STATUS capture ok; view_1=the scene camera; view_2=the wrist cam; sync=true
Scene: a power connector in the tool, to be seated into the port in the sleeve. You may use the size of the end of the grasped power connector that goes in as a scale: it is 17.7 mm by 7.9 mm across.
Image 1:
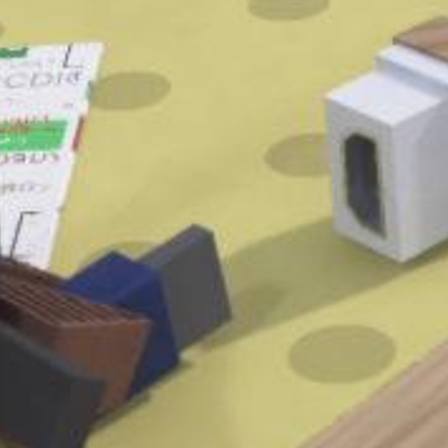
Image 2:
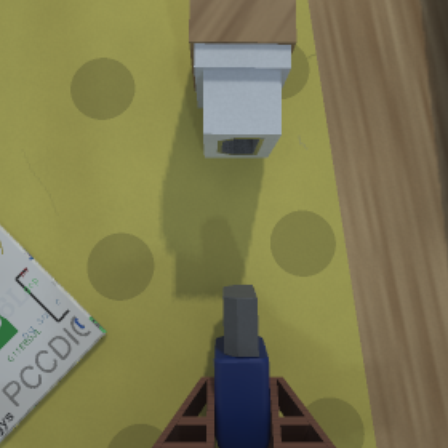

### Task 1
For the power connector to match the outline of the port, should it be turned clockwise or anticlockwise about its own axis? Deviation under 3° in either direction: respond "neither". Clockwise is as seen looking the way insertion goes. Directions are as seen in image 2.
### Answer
neither
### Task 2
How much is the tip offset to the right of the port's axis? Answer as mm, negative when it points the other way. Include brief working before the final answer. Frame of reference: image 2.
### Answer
Tip at (239, 290), port at (238, 147)
Gap along the axis ≈ 35.4 mm
Pushed straight in, it lands at (238, 148)
Its miss has a component of 0.5 px to the left
Scale that way ≈ 3.98 px/mm
Offset = 0.5 / 3.98 = 0.1 mm
So: -0.1
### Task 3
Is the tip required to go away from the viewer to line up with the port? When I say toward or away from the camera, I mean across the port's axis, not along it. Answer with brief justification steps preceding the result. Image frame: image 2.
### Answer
Image 2: tip at (239, 290), port at (238, 147)
Image 1: tip at (208, 267), port at (362, 179)
Let g be the gap along the axis, d the offset away from image 2's camera, and s the offset to the right in image 2
s ≈ -0.1 mm
In image 2 it looks 35.0 mm out along the axis: 0.98 g + 0.21 d = 35.0
In image 1 it looks 1.5 mm across the axis (down is positive): 0.84 d + 0.54 s = 1.5
Solving: g = 35.3 mm, d = 1.8 mm
So: No
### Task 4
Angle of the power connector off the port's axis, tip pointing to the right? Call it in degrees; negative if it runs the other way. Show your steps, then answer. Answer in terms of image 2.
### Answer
Tip at (239, 290)
30 mm back along its center line: (241, 414)
If it were straight, that would be at (239, 419)
The difference has a component of 2.3 px to the right
At about 4.16 px/mm, that's 2.3 / 4.16 = 0.6 mm
Its tail end leans asin(0.6 / 30) = 1° that way, so its tip points to the left
So: -1
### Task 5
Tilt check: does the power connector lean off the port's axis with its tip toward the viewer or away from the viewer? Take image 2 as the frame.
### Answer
Toward
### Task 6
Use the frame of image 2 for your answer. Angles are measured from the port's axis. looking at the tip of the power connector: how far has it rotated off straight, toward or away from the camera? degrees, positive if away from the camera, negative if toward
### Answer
-6°
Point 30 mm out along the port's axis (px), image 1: (232, 245)
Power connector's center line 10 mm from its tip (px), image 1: (163, 296)
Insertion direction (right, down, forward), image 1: [0.71, -0.40, 0.58]
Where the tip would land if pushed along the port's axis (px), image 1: (362, 189)
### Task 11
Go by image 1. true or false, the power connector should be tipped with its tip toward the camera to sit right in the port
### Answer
false
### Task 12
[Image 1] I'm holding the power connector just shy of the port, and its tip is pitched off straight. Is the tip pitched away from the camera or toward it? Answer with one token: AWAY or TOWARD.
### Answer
TOWARD
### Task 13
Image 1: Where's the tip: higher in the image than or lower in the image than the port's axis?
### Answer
Lower
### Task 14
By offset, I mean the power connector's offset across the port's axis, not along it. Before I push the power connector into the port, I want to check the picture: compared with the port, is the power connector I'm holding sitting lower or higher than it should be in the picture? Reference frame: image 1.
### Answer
lower
